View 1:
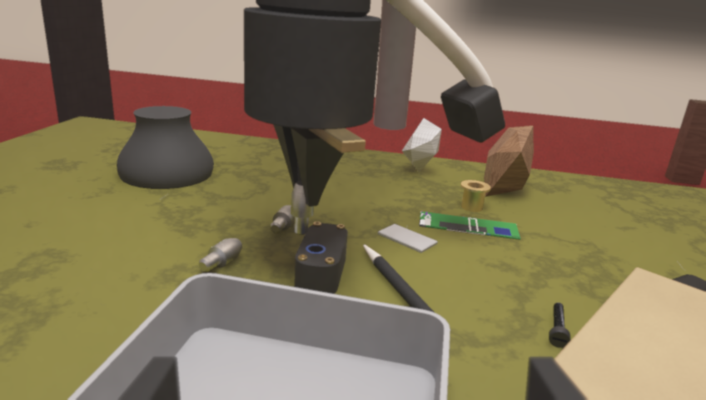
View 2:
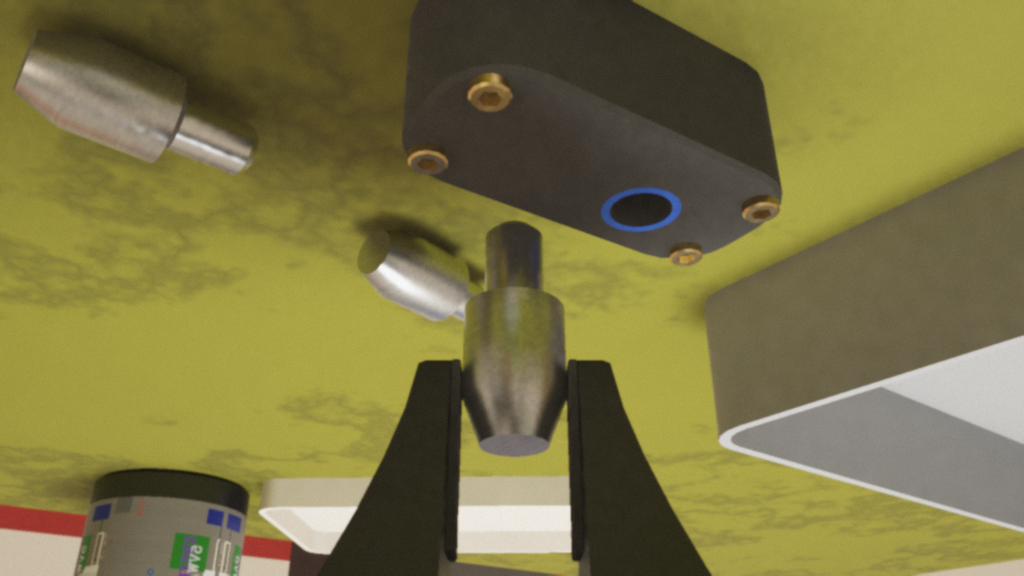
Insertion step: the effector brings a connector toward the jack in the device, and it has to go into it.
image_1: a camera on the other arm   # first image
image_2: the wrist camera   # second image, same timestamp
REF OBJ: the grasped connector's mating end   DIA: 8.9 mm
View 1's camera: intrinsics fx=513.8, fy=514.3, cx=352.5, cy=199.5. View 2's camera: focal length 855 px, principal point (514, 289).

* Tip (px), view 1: (300, 232)
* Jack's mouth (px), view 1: (315, 248)
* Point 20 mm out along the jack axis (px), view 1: (317, 220)
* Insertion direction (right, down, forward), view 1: [-0.07, 0.92, 0.38]
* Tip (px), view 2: (514, 231)
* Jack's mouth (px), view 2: (641, 210)
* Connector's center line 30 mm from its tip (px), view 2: (514, 413)
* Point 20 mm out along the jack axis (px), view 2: (650, 327)
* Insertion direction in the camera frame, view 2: [0.00, -0.89, 0.46]
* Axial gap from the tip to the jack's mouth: 2 mm
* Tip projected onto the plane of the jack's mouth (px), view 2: (514, 218)
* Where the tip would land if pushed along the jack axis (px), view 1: (300, 236)
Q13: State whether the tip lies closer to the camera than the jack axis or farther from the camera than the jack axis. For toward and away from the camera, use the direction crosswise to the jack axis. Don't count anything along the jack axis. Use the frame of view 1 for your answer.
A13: Farther
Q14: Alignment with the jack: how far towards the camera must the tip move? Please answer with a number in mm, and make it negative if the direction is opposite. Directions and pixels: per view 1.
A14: 17
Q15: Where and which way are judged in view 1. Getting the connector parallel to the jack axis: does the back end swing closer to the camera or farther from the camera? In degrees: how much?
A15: 0°
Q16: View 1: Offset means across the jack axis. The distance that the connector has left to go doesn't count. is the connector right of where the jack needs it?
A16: no
